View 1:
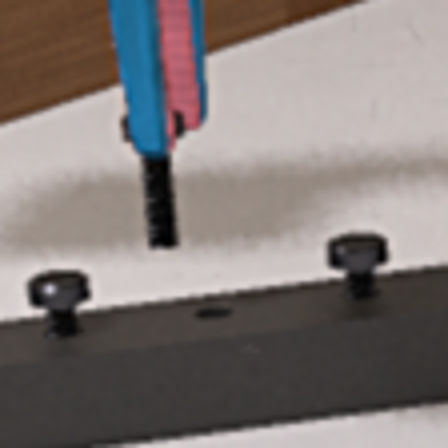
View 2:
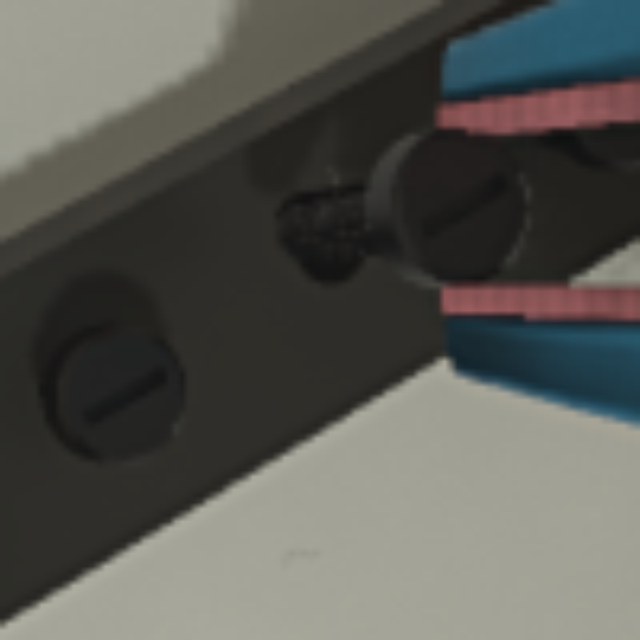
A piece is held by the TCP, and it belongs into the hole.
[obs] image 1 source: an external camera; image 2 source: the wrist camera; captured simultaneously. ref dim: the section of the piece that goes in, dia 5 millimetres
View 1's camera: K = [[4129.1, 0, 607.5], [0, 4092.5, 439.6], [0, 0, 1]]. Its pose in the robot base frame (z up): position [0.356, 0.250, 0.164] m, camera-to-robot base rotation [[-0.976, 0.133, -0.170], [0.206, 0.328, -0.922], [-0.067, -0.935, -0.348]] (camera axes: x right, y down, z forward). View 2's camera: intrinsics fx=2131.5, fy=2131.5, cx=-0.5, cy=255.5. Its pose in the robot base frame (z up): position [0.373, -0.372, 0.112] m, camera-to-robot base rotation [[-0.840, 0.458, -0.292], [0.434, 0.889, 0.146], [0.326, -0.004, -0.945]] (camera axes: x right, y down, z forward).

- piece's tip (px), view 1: [163, 246]
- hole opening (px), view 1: [213, 313]
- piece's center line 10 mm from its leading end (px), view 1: [158, 182]
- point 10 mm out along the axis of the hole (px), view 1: [206, 250]
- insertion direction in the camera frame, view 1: [0.07, 0.94, 0.35]
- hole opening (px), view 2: [330, 244]
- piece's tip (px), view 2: [304, 226]
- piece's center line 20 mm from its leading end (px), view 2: [460, 206]
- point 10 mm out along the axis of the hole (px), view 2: [398, 243]
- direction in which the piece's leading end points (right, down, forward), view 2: [-0.33, 0.05, 0.94]
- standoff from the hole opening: 10.0 mm
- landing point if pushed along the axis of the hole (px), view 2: [241, 228]
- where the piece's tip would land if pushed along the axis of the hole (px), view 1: [170, 309]

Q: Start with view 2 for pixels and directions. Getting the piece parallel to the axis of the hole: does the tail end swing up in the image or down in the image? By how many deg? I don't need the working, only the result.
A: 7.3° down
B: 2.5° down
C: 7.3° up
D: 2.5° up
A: B

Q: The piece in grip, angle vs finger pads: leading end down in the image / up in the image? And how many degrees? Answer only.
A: down, 2.5°

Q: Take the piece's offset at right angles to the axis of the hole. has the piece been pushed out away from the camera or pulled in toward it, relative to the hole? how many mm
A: pulled in toward the camera, 7.2 mm

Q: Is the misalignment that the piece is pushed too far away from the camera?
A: No

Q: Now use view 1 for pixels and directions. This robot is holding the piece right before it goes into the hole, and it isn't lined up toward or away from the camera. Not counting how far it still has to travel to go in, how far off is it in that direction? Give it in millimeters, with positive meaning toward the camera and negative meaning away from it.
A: -3.9 mm

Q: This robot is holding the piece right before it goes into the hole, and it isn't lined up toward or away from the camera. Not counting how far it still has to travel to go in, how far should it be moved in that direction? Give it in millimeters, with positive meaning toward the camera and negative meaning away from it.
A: +3.9 mm
